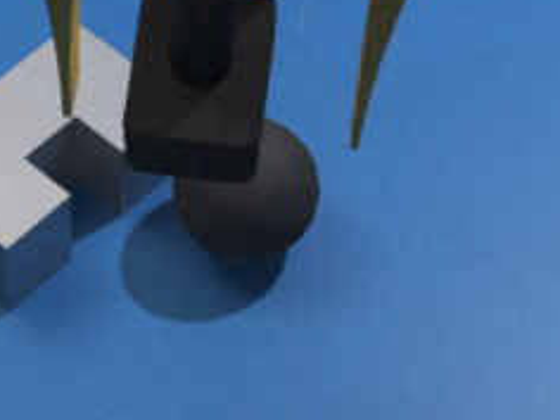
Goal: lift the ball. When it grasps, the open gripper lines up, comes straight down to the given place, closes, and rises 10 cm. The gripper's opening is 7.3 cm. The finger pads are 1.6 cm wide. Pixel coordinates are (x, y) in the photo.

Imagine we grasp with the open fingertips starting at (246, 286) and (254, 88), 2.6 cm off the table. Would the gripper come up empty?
No.
